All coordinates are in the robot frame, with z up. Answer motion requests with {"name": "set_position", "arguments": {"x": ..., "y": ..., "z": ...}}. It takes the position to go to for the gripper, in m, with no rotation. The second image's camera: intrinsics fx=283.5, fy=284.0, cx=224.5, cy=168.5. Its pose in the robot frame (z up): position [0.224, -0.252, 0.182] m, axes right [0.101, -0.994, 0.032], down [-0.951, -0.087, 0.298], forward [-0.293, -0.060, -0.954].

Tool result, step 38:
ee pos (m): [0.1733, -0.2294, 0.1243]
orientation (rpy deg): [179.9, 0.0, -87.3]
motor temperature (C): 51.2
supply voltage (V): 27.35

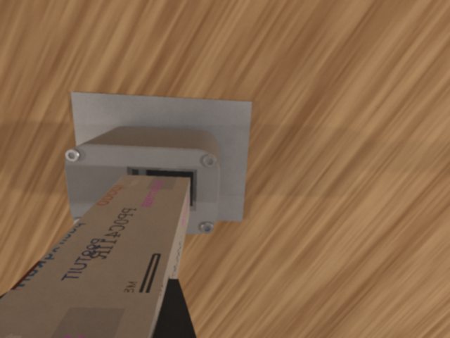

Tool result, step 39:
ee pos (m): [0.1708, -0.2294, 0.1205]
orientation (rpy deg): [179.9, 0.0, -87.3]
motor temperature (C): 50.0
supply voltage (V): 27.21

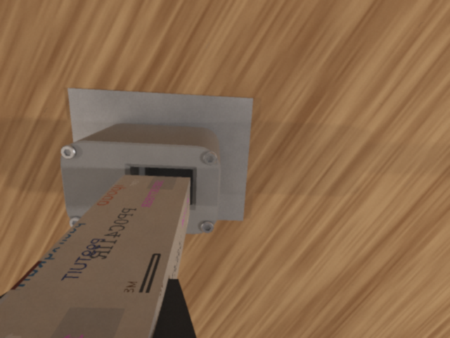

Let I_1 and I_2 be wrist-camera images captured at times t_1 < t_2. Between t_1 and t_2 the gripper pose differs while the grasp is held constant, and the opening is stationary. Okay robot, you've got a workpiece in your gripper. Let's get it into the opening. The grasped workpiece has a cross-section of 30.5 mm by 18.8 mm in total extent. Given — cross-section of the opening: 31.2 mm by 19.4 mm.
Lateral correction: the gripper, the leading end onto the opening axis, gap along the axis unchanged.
{"name": "set_position", "arguments": {"x": 0.1708, "y": -0.2295, "z": 0.1205}}
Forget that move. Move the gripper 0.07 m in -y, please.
{"name": "set_position", "arguments": {"x": 0.1708, "y": -0.2994, "z": 0.1205}}
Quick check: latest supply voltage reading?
27.21 V
